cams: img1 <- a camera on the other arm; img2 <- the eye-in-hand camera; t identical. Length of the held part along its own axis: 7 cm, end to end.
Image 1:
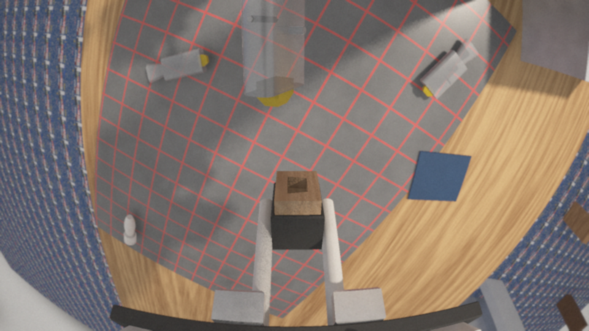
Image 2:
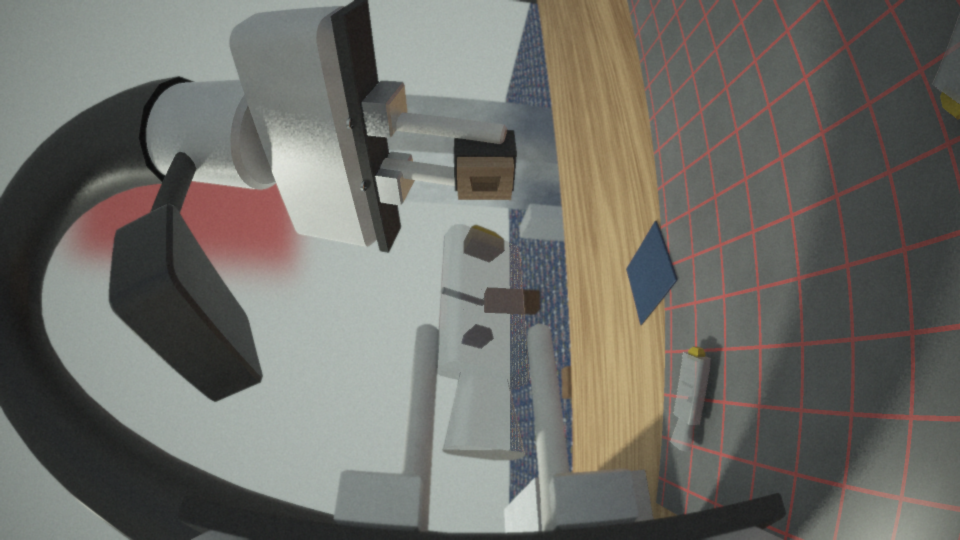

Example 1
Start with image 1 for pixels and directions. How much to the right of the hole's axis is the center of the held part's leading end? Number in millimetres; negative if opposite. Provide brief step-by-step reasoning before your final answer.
Tip at (276, 104), hole at (297, 184)
Gap along the axis ≈ 32.1 mm
Pushed straight in, it lands at (278, 186)
Its miss has a component of 18.8 px left
Scale that way ≈ 2.62 px/mm
Offset = 18.8 / 2.62 = 7.2 mm
Answer: -7.2
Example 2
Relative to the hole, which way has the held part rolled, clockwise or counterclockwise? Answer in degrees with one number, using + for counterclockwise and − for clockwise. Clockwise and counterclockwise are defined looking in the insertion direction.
-29
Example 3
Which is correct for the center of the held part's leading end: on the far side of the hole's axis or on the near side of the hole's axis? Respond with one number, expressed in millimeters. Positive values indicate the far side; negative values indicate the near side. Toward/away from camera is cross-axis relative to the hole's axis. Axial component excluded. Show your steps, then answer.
Image 1: tip at (276, 104), hole at (297, 184)
Image 2: tip at (482, 232), hole at (485, 184)
Let g be the gap along the axis, d the offset away from image 1's camera, and s the offset to the right in image 1
s ≈ -7.2 mm
In image 1 it looks 26.0 mm out along the axis: 0.84 g + 0.54 d + 0.02 s = 26.0
In image 2 it looks -1.3 mm across the axis (right is positive): 1.0 d - 0.03 s = -1.3
Solving: g = 32.1 mm, d = -1.5 mm
Answer: -1.5
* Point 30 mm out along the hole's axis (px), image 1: (298, 108)
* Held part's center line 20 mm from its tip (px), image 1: (275, 43)
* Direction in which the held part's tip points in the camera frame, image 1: [0.00, 0.87, 0.49]
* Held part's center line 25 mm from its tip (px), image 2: (483, 296)
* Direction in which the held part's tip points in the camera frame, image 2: [0.00, -0.79, 0.61]
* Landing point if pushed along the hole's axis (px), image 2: (481, 169)
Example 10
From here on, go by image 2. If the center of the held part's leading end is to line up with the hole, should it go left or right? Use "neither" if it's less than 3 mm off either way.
neither
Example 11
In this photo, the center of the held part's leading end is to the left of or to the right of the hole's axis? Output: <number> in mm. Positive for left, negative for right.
1.3
